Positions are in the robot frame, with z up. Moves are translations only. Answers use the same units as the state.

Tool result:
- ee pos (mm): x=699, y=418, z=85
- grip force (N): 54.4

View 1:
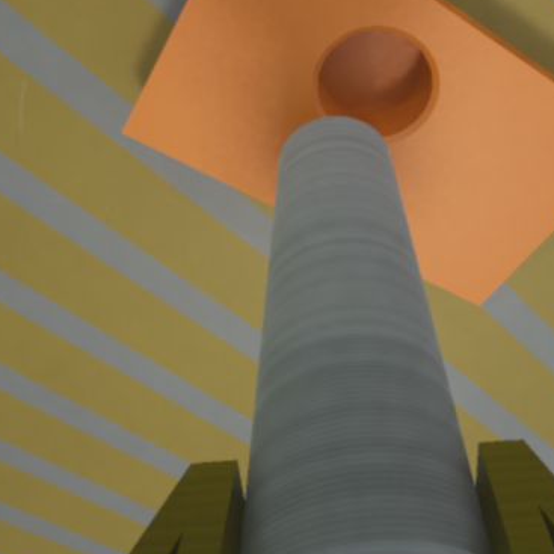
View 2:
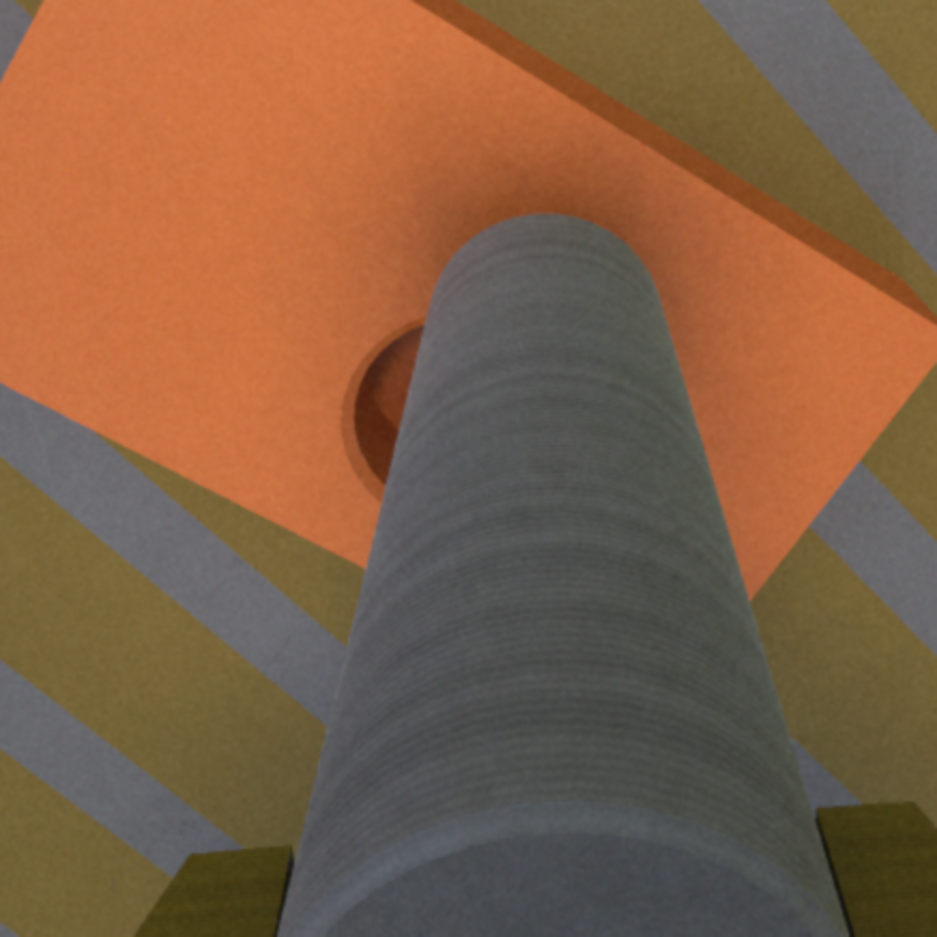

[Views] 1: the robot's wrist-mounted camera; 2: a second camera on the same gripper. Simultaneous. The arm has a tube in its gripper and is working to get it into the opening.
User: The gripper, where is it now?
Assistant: x=699, y=418, z=85
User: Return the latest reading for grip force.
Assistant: 54.4 N
